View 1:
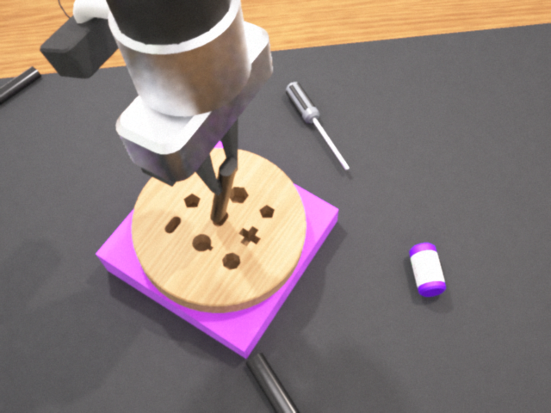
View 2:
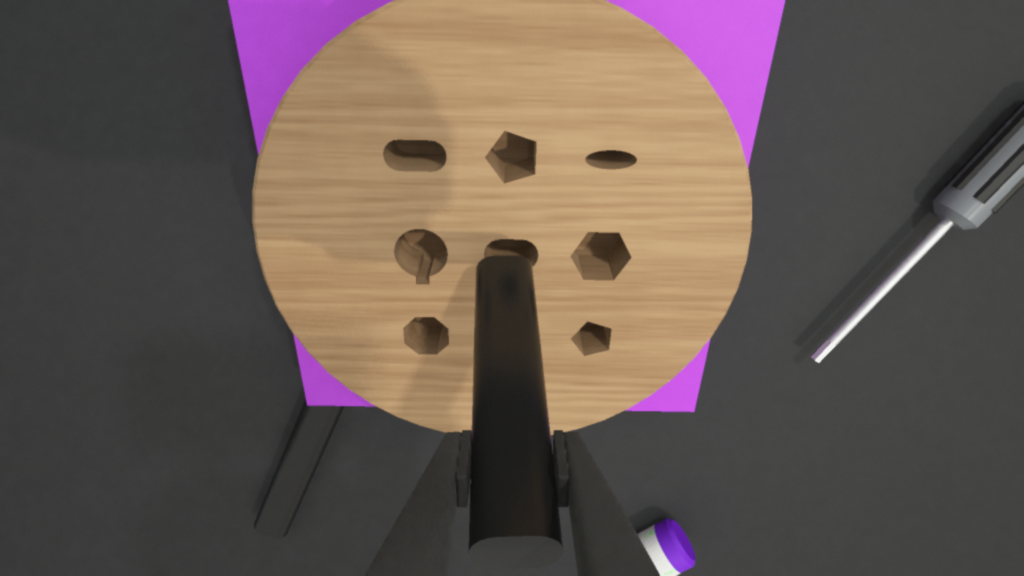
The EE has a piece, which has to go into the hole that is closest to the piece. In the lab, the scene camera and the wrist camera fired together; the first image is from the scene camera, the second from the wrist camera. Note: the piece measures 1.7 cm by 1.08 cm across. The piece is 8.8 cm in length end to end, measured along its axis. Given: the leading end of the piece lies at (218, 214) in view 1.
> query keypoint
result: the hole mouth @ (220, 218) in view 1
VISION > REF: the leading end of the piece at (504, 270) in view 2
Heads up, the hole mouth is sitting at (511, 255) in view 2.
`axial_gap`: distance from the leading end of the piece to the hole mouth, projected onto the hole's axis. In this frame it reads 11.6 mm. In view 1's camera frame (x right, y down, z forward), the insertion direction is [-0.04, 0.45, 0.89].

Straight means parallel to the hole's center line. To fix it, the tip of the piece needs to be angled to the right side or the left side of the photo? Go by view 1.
It needs to be angled to the right side.
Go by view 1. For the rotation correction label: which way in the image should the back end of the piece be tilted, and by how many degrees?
Left, 7°
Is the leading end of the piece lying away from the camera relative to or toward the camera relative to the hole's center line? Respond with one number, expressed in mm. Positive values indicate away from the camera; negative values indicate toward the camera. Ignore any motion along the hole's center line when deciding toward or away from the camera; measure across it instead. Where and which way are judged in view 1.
-1
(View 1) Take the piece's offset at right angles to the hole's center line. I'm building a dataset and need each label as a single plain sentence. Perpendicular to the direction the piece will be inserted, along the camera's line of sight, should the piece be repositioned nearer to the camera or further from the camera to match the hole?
It should be repositioned further from the camera.
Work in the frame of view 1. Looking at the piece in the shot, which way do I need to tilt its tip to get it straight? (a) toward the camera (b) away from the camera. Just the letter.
a
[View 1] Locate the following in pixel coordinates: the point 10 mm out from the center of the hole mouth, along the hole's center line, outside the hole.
(219, 213)
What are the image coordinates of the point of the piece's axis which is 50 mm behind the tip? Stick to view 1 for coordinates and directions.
(223, 189)
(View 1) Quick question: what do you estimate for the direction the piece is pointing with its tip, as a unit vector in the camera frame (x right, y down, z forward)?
[-0.17, 0.41, 0.90]
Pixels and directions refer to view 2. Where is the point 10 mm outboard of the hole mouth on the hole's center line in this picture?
(510, 269)
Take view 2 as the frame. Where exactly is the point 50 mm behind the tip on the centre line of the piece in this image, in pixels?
(509, 394)
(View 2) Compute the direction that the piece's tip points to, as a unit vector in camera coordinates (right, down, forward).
[-0.04, -0.60, 0.80]
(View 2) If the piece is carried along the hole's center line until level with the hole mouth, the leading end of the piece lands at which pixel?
(504, 253)
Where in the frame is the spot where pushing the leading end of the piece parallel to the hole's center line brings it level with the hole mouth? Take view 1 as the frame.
(218, 219)
